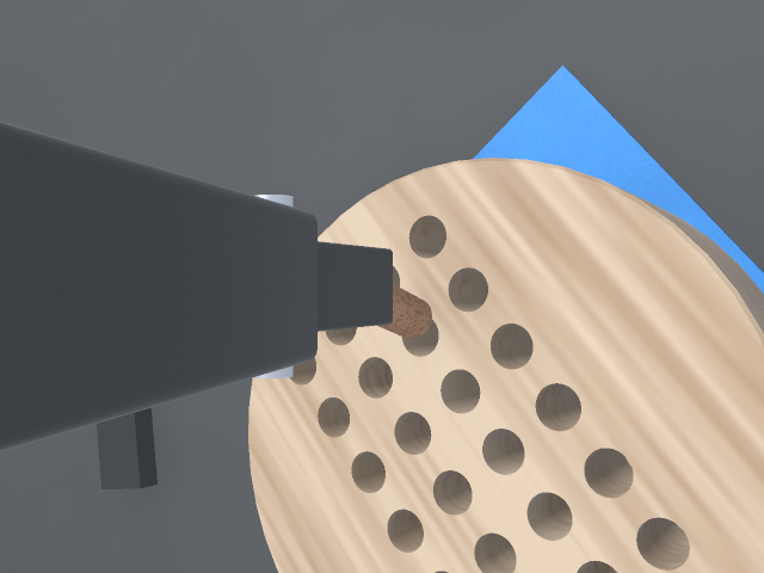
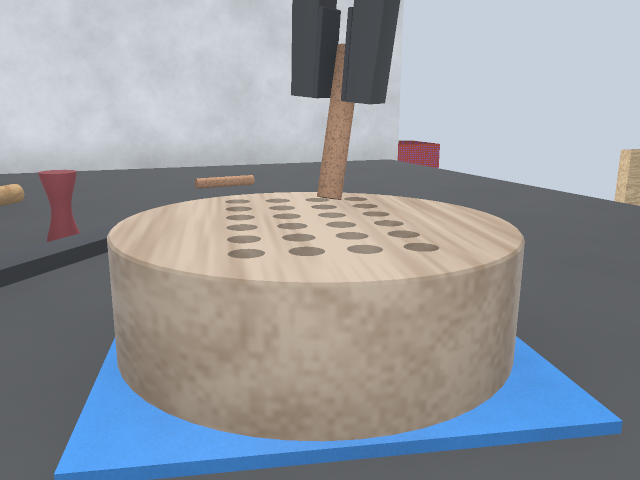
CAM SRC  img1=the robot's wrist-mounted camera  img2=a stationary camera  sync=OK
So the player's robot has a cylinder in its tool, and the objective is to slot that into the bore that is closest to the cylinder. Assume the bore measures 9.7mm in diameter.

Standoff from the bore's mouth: 2.8 mm
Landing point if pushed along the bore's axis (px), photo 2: (329, 205)
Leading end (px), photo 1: (413, 318)
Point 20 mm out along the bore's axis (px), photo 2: (324, 153)
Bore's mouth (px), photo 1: (420, 335)
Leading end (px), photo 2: (329, 198)
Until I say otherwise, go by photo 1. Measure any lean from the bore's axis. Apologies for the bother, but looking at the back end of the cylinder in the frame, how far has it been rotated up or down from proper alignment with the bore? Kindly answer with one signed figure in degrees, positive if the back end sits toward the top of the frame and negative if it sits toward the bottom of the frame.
+14°
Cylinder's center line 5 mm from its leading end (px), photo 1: (402, 313)
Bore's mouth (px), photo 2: (324, 206)
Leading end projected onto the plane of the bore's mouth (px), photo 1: (419, 318)
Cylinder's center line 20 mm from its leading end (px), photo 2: (336, 145)
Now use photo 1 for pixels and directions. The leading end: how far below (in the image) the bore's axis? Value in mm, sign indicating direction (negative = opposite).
-3.8
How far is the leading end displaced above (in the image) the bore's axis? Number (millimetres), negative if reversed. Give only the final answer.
3.8
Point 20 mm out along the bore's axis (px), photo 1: (370, 337)
